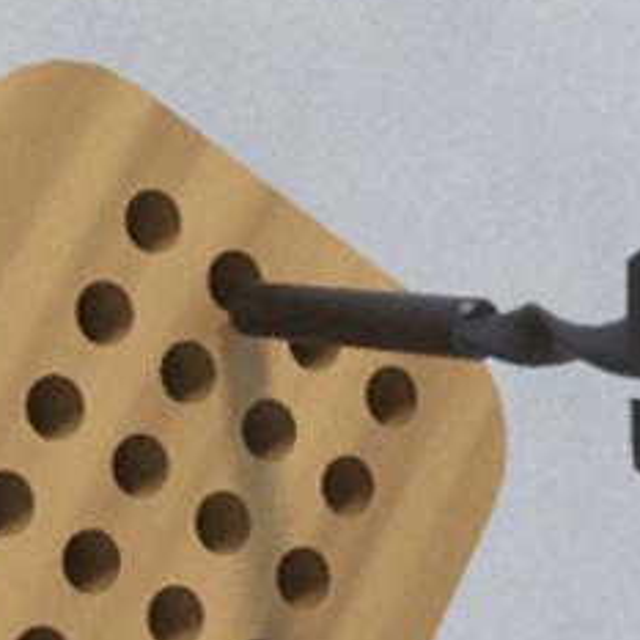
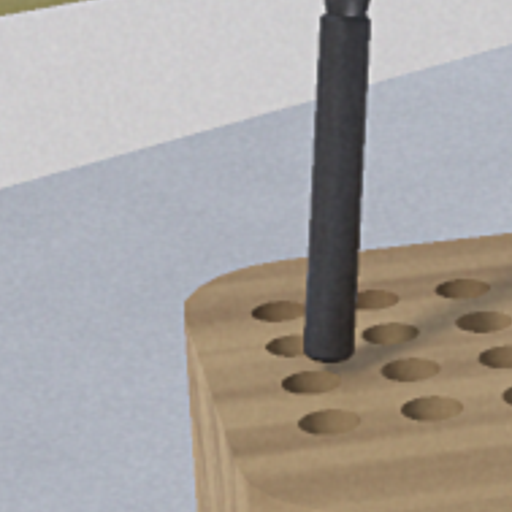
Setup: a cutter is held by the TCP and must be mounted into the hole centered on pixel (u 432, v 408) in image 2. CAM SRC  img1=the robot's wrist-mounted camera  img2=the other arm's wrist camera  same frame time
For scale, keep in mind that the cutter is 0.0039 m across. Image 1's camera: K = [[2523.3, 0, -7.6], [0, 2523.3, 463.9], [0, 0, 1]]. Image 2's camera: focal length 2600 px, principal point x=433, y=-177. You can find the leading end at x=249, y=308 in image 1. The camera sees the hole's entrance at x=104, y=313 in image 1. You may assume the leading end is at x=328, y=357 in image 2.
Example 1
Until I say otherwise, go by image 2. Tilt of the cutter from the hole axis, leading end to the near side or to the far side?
Near side
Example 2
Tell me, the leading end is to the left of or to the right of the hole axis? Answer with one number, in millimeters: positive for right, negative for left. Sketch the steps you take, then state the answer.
Leading end at x=328, y=357, hole at x=432, y=408
Gap along the axis ≈ 1.3 mm
Pushed straight in, it lands at x=329, y=373
Its miss has a component of 100.9 px left
Scale that way ≈ 13.59 px/mm
Offset = 100.9 / 13.59 = 7.4 mm
Answer: -7.4
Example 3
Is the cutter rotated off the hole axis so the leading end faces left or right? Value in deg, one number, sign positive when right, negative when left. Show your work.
Leading end at x=328, y=357
20 mm back along its center line: x=341, y=93
If it were straight, that would be at x=314, y=100
The difference has a component of 27.5 px right
At about 13.53 px/mm, that's 27.5 / 13.53 = 2.0 mm
Its rear end leans asin(2.0 / 20) = 6° that way, so its leading end points left
Answer: -6
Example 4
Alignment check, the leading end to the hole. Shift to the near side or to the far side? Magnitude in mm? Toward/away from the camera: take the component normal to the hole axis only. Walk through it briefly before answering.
Image 2: leading end at x=328, y=357, hole at x=432, y=408
Image 1: leading end at x=249, y=308, hole at x=104, y=313
Let g be the gap along the axis, d the offset away from image 2's camera, and s the offset to the right in image 2
s ≈ -7.4 mm
In image 2 it looks 4.1 mm out along the axis: 0.92 g + 0.4 d + 0.01 s = 4.1
In image 1 it looks 1.7 mm across the axis (down is positive): 0.8 d + 0.59 s = 1.7
Solving: g = 1.2 mm, d = 7.6 mm
Answer: 7.6 mm to the near side
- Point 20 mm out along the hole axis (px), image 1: x=261, y=280
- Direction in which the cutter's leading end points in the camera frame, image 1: [-0.45, -0.10, 0.89]
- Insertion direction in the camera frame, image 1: [-0.44, 0.05, 0.90]
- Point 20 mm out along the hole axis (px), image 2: x=419, y=143
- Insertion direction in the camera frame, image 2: [0.04, 0.98, 0.18]
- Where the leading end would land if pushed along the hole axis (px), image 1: x=239, y=310
